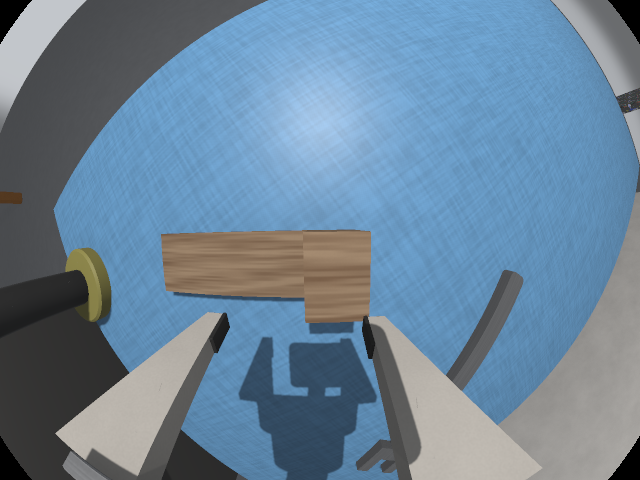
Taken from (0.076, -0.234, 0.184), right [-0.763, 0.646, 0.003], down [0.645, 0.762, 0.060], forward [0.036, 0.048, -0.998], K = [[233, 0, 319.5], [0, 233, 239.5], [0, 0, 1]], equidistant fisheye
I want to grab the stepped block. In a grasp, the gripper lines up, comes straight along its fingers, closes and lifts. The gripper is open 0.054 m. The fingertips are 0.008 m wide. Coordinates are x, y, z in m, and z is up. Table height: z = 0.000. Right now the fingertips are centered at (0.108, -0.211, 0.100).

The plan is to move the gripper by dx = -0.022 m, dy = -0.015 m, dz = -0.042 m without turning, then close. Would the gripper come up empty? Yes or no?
Yes

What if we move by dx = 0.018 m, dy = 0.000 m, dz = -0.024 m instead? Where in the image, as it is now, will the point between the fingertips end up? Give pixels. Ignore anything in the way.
(272, 324)

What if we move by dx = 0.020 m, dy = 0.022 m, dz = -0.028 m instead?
(299, 351)
